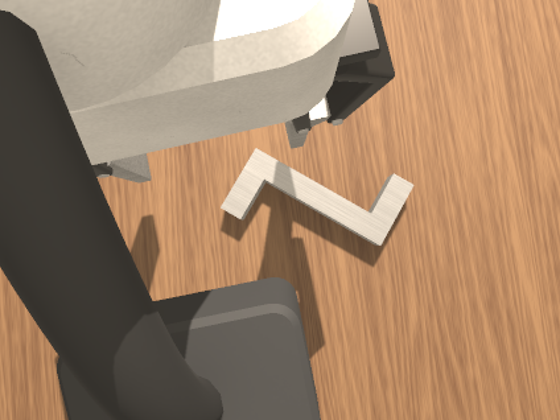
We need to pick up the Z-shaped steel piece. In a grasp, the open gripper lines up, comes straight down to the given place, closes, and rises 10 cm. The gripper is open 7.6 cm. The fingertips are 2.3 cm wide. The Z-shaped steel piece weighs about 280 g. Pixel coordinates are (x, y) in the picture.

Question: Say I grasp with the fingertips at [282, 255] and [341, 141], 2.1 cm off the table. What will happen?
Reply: The fingers miss it, and close on air.
